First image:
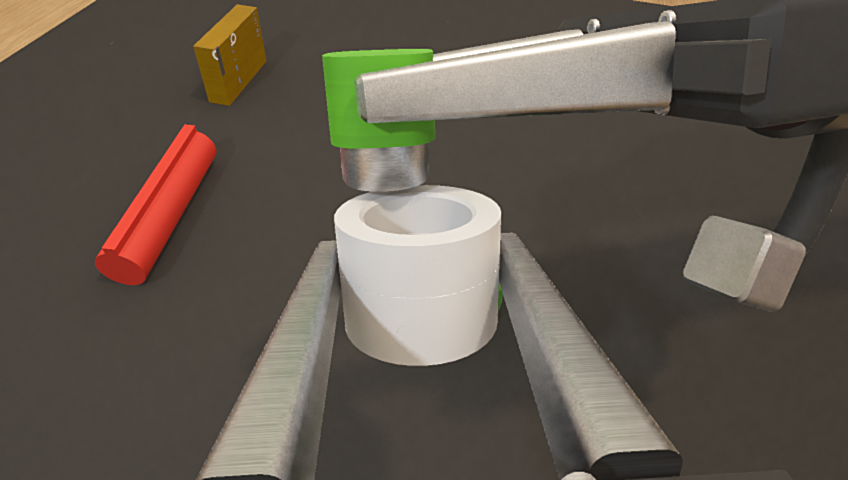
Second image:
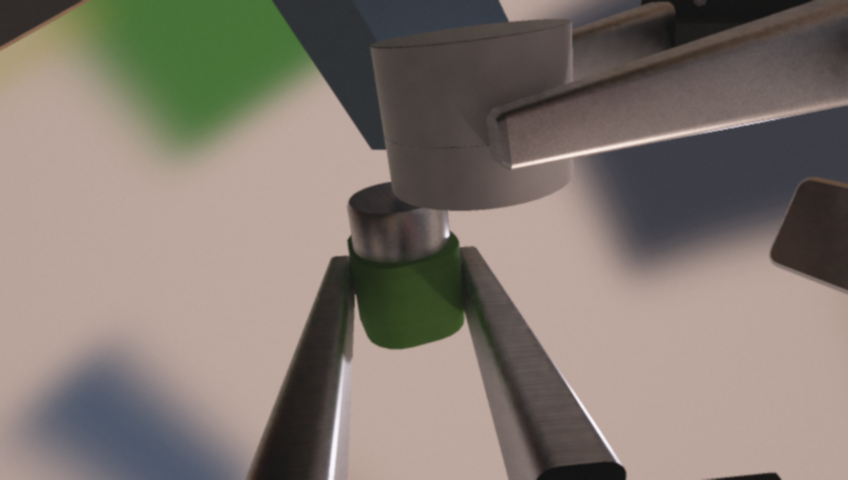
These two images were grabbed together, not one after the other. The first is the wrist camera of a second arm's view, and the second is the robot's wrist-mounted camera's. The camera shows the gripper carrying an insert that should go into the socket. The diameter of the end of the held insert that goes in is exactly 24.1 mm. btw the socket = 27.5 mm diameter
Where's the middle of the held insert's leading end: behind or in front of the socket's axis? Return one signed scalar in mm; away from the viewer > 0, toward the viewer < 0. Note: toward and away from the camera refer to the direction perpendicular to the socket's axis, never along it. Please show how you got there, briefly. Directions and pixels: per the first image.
The first image: leading end at [386, 179], socket at [417, 211]
The second image: leading end at [396, 195], socket at [480, 176]
Let g be the gap along the axis, d the offset away from the first image's camera, and s the offset to the right in the first image
s ≈ -7.9 mm
In the first image it looks 9.3 mm out along the axis: 0.93 g + 0.36 d + 0.01 s = 9.3
In the second image it looks -20.4 mm across the axis (right is positive): -0.93 d + 0.38 s = -20.4
Solving: g = 2.8 mm, d = 18.7 mm
Answer: +18.7
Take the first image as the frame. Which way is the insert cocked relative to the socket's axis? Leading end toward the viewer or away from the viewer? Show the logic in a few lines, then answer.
If it were straight, the insert would be seen about 72° from end-on
It's seen about 74° from end-on
Its tail end leans 74 - 72 = 2° away from the viewer, so its leading end points toward the viewer
Answer: Toward
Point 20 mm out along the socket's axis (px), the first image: [415, 132]
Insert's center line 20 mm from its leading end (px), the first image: [381, 106]
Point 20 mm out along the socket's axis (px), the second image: [487, 253]
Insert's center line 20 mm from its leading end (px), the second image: [405, 269]
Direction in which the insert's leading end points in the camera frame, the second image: [-0.09, -0.91, -0.40]
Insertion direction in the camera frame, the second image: [-0.12, -0.91, -0.40]
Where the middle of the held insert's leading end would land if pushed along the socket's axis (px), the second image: [394, 184]
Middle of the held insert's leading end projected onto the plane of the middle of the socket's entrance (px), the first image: [386, 188]
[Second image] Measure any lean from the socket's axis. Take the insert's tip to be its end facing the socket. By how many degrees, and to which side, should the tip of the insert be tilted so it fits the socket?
2° to the left
